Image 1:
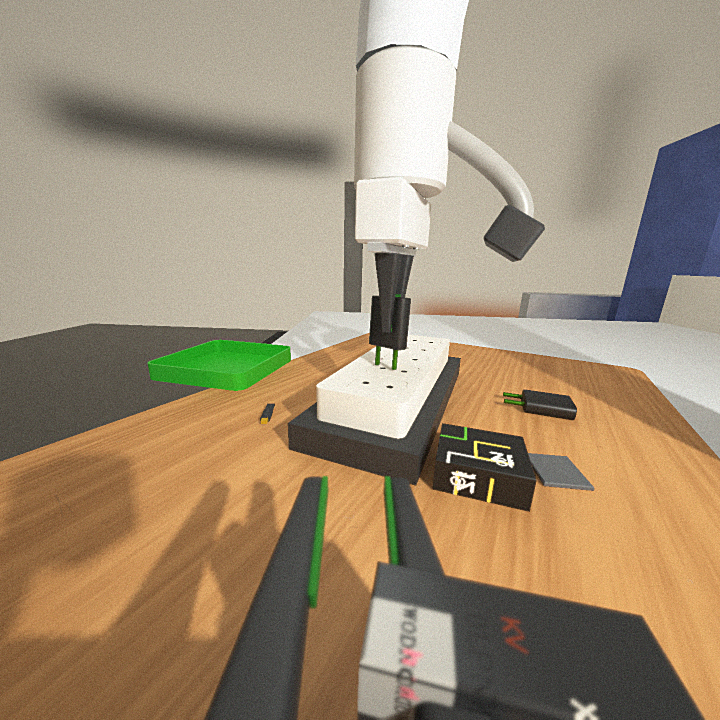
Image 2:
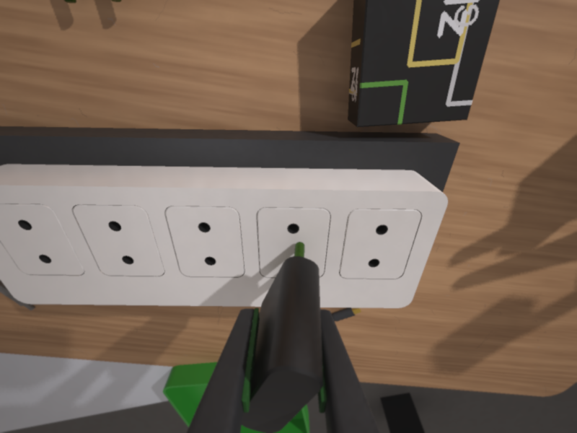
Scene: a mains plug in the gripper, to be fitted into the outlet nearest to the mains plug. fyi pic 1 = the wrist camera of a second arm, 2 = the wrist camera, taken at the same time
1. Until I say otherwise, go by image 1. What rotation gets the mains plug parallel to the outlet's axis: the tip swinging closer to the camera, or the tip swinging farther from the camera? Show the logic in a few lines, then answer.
If it were straight, the mains plug would be seen about 72° from end-on
It's seen about 76° from end-on
Its rear end leans 76 - 72 = 4° farther from the camera, so its tip points closer to the camera
Final answer: Farther
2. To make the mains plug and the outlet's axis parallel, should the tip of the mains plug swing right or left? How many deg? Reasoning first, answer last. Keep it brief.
Tip at [385, 367]
20 mm back along its center line: [387, 344]
If it were straight, that would be at [386, 344]
The difference has a component of 0.6 px right
At about 1.18 px/mm, that's 0.6 / 1.18 = 0.5 mm
Its rear end leans asin(0.5 / 20) = 1° that way, so its tip points left
Final answer: 1 degree right
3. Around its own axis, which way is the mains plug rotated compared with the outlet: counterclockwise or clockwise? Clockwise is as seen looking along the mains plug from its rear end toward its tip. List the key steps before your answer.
Across its tip, its midline runs from [375, 364] to [396, 370]
Matched to the outlet, that would run from [372, 365] to [398, 369]
So it's rolled about 22° clockwise
Final answer: Clockwise
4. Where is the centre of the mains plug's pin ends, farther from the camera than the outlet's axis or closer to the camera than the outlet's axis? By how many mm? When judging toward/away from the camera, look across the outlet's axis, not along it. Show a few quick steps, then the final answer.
Image 1: tip at [385, 367], outlet at [393, 369]
Image 2: tip at [291, 259], outlet at [292, 246]
Let g be the gap along the axis, d the offset away from image 1's camera, and s the offset to the right in image 1
s ≈ -6.8 mm
In image 1 it looks 1.7 mm out along the axis: 0.95 g + 0.32 d = 1.7
In image 2 it looks -0.6 mm across the axis (right is positive): -0.97 d - 0.25 s = -0.6
Solving: g = 1.0 mm, d = 2.4 mm
Final answer: 2.4 mm farther
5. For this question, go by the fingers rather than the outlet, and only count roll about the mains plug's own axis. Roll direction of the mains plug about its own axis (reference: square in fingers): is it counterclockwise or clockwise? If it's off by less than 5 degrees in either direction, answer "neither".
Clockwise
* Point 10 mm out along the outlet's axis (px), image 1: [393, 358]
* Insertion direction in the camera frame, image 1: [-0.03, 0.96, 0.29]
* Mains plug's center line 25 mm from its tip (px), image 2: [287, 301]
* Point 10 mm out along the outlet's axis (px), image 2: [293, 260]
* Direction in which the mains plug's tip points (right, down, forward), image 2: [0.08, -0.49, 0.87]
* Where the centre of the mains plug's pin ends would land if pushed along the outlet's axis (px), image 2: [291, 258]
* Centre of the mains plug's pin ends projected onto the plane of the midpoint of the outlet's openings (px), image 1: [385, 368]
